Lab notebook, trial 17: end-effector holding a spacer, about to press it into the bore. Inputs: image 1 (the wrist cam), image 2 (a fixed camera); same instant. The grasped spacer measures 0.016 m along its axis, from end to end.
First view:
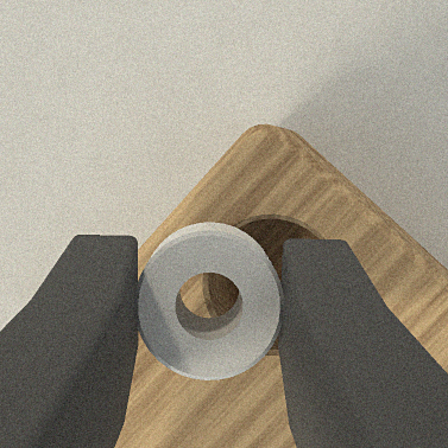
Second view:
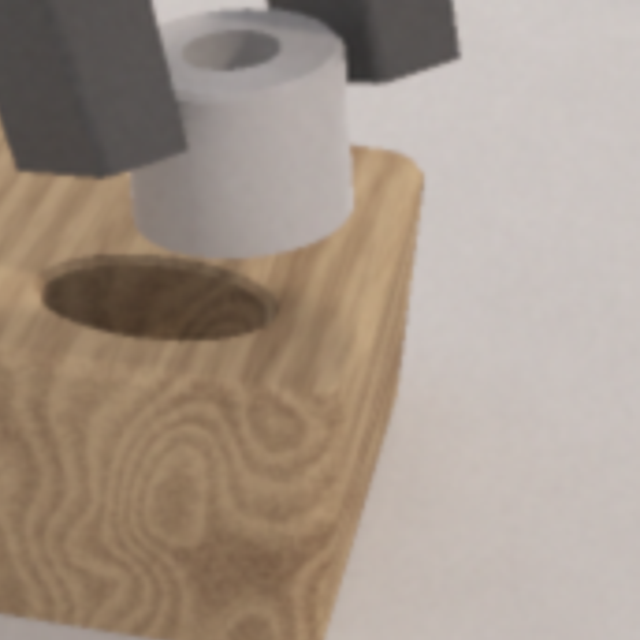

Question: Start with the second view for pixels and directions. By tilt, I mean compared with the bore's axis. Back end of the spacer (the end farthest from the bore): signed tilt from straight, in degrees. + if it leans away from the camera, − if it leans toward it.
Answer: -7°

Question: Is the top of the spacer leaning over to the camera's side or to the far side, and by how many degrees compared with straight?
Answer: To the camera's side, 7 degrees.

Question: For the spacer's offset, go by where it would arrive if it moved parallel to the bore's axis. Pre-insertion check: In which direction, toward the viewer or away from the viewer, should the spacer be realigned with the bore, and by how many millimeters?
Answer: Toward the viewer, 5 mm

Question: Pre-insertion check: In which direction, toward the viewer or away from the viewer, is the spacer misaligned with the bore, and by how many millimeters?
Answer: Away from the viewer, 5 mm

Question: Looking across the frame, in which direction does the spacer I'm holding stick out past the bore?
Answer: To the right.

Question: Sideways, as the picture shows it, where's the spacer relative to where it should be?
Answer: Too far right

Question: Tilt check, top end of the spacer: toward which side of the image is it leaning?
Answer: Left
